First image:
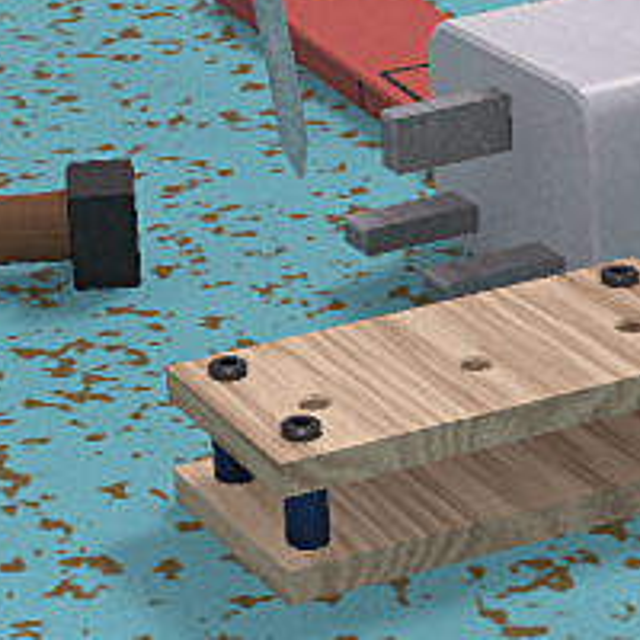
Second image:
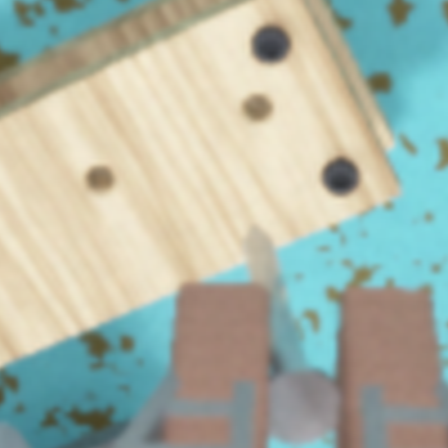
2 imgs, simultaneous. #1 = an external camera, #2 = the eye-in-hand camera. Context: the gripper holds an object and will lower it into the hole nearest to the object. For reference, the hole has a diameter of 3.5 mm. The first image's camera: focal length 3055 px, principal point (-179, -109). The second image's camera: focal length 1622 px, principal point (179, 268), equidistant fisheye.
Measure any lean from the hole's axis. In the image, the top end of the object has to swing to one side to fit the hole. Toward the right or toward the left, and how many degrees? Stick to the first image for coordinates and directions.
Toward the right, 7°

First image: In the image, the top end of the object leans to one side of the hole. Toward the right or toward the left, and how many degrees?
Toward the left, 7°

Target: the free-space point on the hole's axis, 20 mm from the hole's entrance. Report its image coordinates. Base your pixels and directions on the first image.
(303, 237)

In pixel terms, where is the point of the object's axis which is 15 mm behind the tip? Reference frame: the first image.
(278, 58)

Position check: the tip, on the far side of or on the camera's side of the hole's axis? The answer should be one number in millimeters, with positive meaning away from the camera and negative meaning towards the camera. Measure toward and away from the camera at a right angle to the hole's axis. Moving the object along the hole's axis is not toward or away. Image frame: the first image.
1

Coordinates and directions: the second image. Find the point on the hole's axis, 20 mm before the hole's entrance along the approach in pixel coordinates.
(255, 187)

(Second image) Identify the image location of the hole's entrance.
(257, 108)

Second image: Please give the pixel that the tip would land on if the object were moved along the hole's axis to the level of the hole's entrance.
(256, 115)

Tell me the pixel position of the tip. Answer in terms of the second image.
(252, 225)

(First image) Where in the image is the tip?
(301, 179)

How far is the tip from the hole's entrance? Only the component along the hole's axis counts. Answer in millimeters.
27 mm

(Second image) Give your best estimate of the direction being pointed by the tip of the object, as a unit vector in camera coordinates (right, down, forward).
[-0.06, -0.41, 0.91]

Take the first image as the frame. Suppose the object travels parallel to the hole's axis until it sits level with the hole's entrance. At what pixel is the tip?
(315, 399)

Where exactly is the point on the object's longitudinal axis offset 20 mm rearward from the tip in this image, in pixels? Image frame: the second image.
(274, 310)

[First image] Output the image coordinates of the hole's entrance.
(313, 402)

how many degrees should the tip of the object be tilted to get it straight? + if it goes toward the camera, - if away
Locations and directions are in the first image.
+6°

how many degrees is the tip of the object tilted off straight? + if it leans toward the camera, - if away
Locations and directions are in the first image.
-6°
